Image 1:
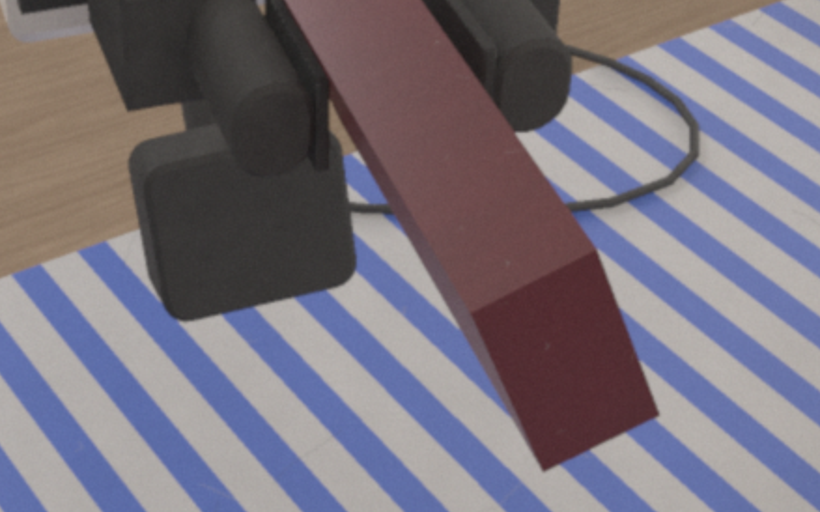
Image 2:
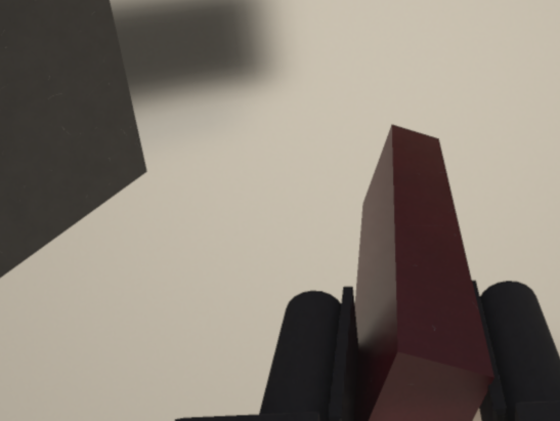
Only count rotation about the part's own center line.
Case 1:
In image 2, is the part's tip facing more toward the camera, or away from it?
away
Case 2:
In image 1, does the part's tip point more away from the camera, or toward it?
toward
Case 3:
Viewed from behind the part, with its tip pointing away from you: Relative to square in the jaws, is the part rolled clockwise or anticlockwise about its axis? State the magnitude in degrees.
clockwise, 22°
